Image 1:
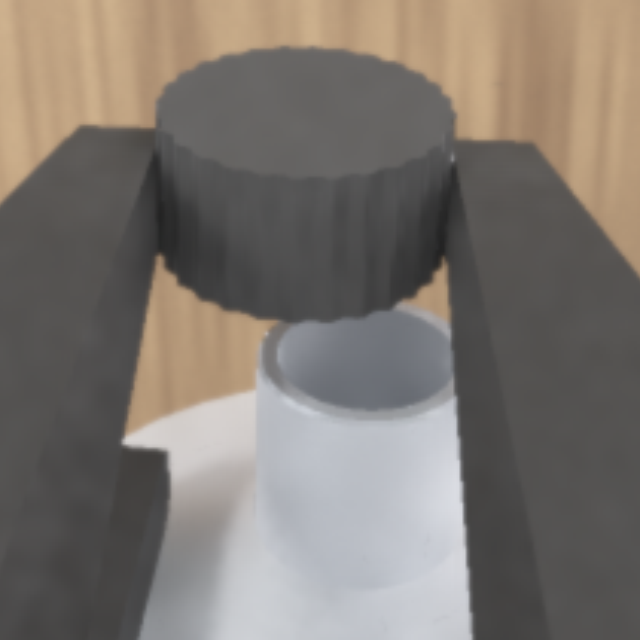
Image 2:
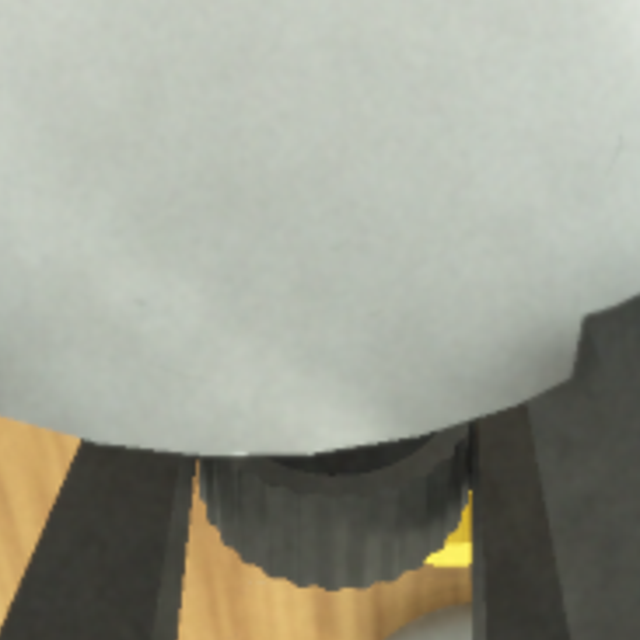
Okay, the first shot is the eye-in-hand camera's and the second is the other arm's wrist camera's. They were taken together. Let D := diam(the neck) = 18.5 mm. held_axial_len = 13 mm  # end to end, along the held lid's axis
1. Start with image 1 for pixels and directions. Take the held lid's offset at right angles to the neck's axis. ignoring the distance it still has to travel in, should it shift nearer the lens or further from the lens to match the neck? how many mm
nearer the lens, 3.4 mm
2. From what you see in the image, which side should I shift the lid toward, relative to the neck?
The right
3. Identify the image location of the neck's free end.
(367, 355)
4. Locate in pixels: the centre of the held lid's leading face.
(302, 243)
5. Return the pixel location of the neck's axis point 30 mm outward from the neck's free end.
(384, 25)
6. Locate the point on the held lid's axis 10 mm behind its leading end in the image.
(305, 136)
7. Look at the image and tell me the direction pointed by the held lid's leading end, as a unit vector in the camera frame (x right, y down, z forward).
[-0.04, 0.88, 0.46]
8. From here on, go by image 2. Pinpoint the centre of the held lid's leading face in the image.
(335, 381)
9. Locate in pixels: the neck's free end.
(260, 339)
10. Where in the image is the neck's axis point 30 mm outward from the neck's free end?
(267, 562)
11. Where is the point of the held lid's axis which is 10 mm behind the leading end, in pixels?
(334, 456)
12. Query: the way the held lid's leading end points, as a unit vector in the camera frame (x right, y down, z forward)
[-0.02, -0.75, -0.66]
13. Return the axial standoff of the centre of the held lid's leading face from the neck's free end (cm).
0.87 cm
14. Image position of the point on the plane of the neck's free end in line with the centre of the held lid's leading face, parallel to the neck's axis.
(335, 310)
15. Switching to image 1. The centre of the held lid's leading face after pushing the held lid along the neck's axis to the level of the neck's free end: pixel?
(299, 329)
